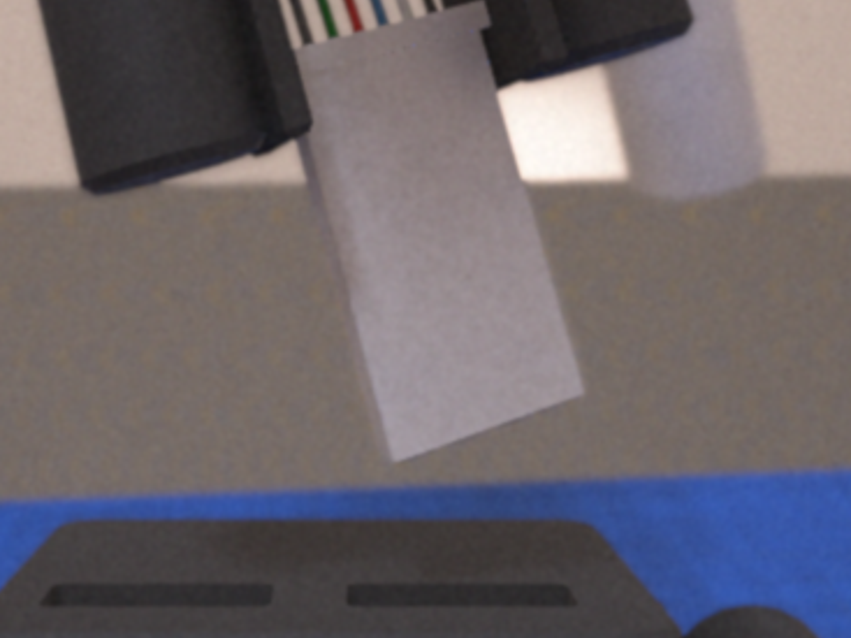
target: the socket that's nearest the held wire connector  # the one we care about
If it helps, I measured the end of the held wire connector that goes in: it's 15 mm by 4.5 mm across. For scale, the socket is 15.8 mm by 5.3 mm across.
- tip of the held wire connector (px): [482, 425]
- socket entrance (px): [459, 595]
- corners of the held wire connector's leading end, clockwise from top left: [377, 454], [562, 388], [588, 396], [394, 467]
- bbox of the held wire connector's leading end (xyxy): [377, 388, 588, 467]
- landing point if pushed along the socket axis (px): [486, 594]

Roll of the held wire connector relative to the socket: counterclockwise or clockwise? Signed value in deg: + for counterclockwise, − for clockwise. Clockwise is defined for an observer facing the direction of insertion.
13

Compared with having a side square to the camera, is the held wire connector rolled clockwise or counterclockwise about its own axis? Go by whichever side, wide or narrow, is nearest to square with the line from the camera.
counterclockwise

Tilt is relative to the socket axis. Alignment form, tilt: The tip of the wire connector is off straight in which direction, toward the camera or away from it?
The tip is off straight by 6° away from the camera.
